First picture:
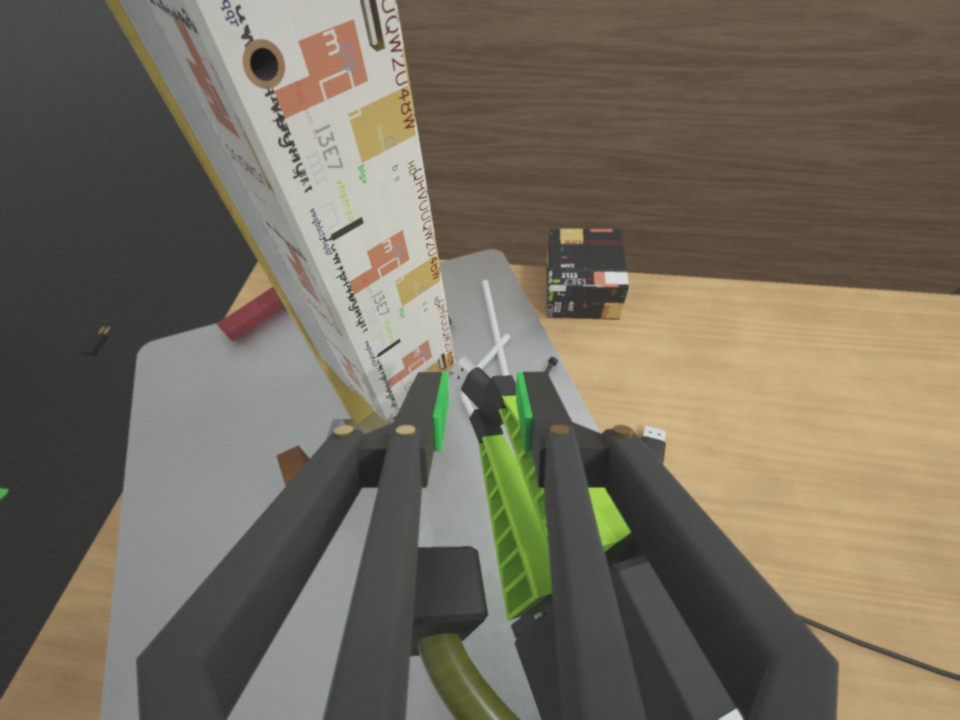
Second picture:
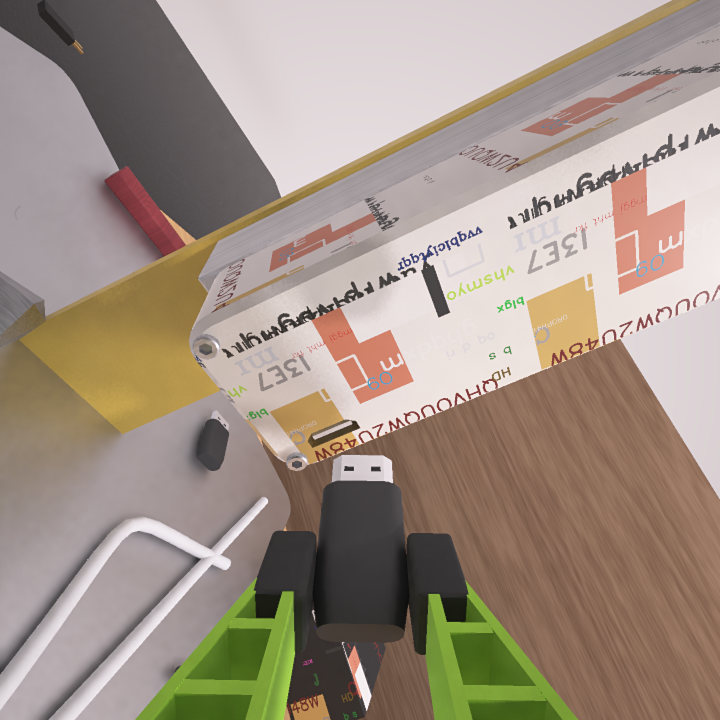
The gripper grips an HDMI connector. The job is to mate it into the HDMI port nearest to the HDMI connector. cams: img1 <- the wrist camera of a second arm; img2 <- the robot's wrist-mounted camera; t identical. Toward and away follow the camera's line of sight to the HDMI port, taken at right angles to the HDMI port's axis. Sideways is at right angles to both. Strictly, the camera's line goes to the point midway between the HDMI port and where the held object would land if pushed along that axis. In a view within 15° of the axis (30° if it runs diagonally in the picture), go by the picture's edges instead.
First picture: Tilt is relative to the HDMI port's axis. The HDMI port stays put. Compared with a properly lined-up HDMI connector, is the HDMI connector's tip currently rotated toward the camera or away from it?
The tip is rotated 8° toward the camera.

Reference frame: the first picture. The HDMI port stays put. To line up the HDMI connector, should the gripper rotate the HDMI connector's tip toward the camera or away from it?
Rotate the tip 8° away from the camera.

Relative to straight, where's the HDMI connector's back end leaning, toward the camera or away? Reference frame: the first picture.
It's leaning away from the camera.

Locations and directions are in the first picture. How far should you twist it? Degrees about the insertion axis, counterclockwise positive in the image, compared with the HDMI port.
+24

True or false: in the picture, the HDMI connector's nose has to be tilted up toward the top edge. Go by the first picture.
False

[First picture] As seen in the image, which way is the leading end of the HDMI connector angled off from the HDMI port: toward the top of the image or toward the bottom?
top

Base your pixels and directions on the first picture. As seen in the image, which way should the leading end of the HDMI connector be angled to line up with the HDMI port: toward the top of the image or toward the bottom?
bottom

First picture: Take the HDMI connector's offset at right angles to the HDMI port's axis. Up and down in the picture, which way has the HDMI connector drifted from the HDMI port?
Up

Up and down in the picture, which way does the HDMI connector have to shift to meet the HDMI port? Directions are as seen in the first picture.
Down

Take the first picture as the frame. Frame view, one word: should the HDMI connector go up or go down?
down

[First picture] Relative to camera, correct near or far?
Far
